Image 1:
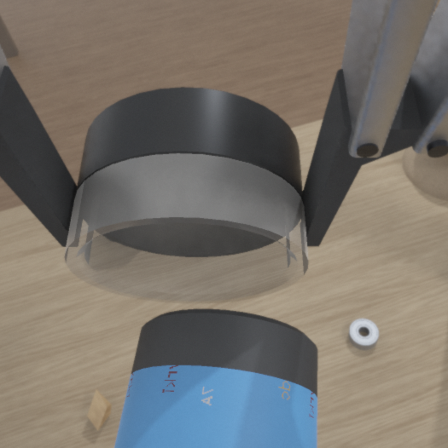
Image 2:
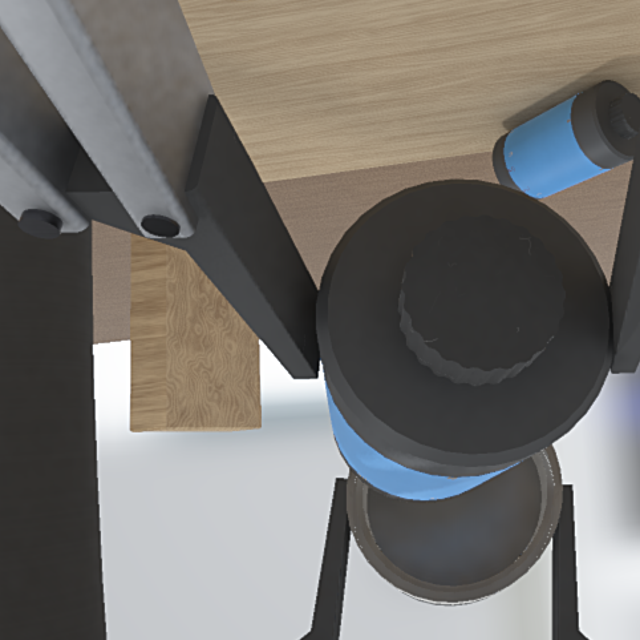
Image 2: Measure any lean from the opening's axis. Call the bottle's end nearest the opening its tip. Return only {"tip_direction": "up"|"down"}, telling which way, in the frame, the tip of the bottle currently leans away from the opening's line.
{"tip_direction": "up"}
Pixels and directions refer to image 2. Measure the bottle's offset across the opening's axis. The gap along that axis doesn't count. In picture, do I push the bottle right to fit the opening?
Yes
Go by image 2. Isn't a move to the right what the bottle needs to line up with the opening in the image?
Yes
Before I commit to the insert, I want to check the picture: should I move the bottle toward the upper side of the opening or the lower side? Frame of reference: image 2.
Move it toward the lower side in the picture.
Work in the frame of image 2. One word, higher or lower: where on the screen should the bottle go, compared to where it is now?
lower
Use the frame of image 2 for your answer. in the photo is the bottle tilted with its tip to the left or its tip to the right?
left
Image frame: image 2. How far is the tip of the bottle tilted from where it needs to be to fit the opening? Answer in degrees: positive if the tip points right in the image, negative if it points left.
-7°
